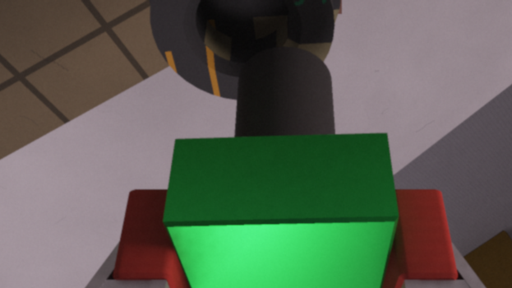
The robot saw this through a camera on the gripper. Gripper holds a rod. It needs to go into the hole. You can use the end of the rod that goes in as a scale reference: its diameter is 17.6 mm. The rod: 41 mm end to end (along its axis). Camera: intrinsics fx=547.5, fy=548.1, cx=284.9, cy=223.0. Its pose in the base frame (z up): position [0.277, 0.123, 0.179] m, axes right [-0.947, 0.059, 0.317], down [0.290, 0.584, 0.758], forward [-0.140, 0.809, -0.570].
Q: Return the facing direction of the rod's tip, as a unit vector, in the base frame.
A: [-0.32, -0.04, -0.95]
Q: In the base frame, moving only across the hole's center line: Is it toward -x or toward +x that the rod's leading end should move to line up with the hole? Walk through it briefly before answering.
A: Move to the right ≈ -8.1 mm, along [-0.95, 0.11, 0.31]
Move away from the viewer ≈ -6.1 mm, along [0.10, 0.99, -0.03]
x: -8.1 × -0.95 + -6.1 × 0.1 = 7.1 mm
Answer: +x
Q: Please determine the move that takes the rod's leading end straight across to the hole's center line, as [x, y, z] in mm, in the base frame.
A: [7.0, -6.9, -2.3]
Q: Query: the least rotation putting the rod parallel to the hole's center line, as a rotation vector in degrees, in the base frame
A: [2, -1, -1]
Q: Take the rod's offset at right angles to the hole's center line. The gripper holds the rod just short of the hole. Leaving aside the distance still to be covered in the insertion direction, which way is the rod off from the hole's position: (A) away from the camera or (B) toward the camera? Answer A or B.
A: A
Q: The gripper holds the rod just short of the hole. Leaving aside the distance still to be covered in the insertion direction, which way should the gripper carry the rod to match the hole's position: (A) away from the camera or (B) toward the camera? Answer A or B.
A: B
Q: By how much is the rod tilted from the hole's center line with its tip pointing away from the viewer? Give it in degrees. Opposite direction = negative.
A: -2
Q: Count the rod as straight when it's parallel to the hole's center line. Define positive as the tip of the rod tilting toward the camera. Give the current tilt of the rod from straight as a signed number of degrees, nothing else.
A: 2
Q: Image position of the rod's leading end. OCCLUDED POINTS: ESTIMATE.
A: (285, 85)
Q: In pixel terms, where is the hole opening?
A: (243, 30)
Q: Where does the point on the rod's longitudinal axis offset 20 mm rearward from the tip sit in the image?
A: (285, 167)
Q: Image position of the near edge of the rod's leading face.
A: (287, 46)
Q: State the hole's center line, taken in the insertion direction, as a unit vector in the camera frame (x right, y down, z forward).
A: [-0.01, -0.81, 0.59]
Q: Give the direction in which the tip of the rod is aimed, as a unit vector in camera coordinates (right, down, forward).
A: [0.00, -0.83, 0.55]
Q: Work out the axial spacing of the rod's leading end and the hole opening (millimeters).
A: 7.7
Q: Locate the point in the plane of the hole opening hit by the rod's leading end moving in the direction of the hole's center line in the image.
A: (284, 59)
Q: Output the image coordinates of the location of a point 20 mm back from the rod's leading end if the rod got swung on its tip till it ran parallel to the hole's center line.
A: (286, 164)
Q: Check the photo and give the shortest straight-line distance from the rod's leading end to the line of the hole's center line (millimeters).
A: 10.1
